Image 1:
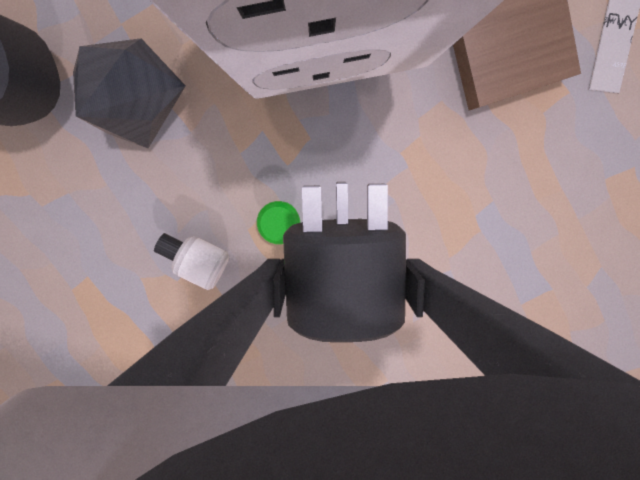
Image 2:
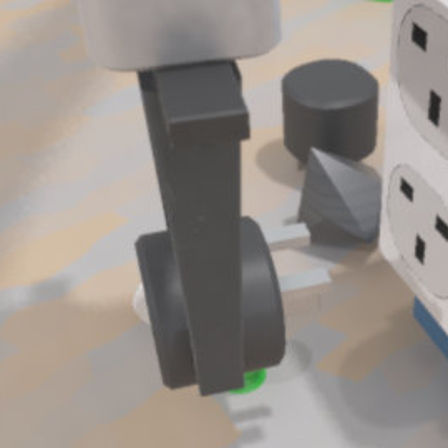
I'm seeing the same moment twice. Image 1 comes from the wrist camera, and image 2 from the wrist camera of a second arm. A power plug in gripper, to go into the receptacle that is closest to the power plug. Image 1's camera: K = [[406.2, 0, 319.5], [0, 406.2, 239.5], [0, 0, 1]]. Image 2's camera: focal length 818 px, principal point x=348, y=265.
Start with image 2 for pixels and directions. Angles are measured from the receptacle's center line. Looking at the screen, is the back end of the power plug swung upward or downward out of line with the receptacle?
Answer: upward
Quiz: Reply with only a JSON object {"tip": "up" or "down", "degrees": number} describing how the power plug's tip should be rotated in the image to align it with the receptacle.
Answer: {"tip": "up", "degrees": 6.0}
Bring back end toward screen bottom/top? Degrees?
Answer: Toward screen bottom, 6.0°
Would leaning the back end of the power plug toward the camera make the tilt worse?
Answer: No
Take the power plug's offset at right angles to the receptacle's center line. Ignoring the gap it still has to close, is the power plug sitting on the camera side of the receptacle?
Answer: No
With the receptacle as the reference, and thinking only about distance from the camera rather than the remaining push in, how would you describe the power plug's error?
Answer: Further from the camera than the target
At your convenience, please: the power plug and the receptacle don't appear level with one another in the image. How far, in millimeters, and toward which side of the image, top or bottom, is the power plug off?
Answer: Toward the bottom, 4.2 mm
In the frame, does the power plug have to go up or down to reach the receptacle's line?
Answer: It has to go up in the frame.
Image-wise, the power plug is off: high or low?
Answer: Low
